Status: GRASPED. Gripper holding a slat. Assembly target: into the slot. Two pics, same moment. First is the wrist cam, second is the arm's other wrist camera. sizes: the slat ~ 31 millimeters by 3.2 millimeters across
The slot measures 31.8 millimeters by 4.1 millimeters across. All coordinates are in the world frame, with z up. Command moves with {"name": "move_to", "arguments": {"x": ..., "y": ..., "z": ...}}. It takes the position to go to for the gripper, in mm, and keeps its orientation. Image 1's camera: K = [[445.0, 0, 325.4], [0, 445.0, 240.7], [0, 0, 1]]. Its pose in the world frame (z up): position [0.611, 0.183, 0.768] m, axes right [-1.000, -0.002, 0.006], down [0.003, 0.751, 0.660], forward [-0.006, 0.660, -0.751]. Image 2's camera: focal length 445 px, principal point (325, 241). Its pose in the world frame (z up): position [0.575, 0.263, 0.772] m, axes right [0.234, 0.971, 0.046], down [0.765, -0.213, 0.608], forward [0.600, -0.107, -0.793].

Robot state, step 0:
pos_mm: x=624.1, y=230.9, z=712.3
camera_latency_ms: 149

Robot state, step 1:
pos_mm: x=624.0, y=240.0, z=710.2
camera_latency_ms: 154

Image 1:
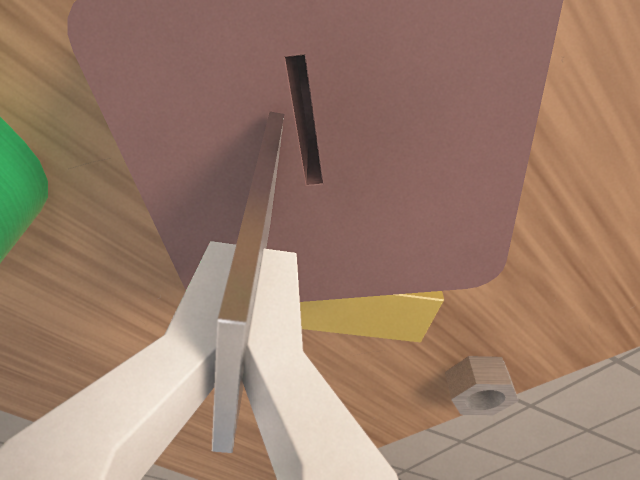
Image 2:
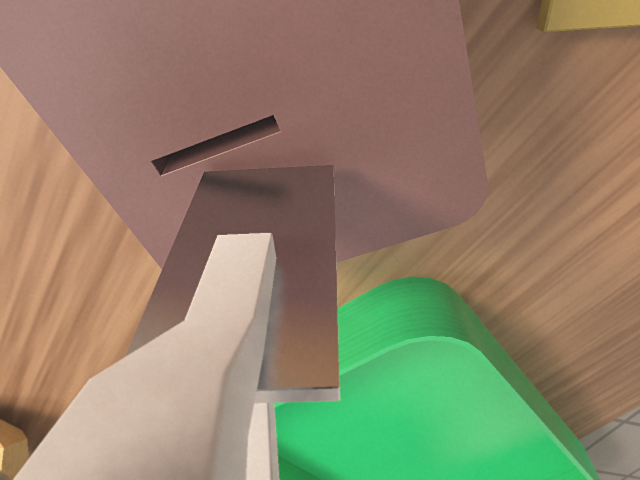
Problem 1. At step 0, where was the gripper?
x=624.1, y=230.9, z=712.3
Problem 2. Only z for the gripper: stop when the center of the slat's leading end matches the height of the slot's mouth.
{"name": "move_to", "arguments": {"x": 624.0, "y": 240.0, "z": 707.5}}
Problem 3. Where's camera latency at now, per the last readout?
154 ms
